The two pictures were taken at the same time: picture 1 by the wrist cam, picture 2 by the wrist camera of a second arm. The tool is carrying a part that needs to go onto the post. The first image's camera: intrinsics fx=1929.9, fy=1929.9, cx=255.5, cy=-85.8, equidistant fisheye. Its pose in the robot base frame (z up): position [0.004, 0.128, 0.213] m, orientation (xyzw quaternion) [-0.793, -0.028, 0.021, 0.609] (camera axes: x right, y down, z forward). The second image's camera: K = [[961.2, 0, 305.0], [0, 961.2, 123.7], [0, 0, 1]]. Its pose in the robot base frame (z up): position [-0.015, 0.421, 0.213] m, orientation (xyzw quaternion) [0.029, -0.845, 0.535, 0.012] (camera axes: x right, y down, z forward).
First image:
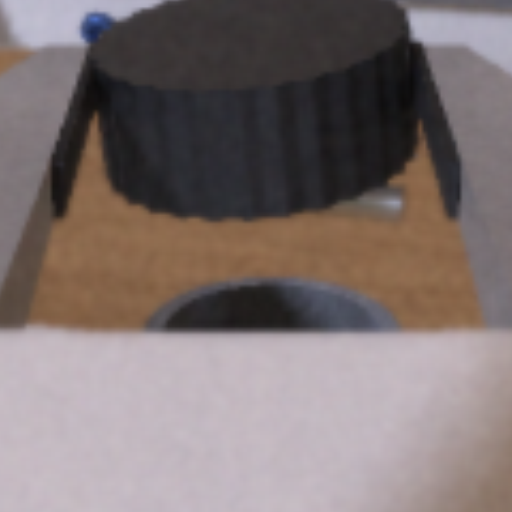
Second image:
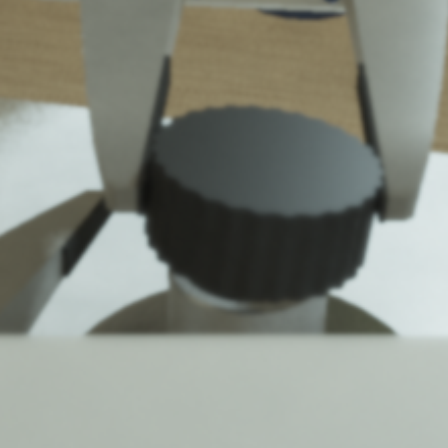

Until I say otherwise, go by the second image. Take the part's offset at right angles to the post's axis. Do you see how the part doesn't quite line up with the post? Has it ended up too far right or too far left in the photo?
It's ended up too far right.
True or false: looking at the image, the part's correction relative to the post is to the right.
False
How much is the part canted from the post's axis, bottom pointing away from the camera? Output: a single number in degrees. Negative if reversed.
-0.2
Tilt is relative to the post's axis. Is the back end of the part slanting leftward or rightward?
It slants rightward.
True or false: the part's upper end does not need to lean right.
true
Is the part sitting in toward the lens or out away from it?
in
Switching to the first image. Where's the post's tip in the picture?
(272, 331)
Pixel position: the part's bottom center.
(262, 155)
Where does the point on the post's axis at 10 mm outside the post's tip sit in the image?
(272, 237)
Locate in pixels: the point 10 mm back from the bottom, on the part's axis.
(251, 61)
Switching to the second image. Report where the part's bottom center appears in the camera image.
(256, 235)
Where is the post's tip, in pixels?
(248, 263)
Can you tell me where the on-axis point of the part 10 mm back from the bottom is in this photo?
(266, 173)
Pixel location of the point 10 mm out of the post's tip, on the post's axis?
(250, 208)
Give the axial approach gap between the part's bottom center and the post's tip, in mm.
13.2
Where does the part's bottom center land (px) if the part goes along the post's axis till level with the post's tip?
(253, 312)
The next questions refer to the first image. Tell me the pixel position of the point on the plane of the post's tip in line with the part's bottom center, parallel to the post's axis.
(261, 274)
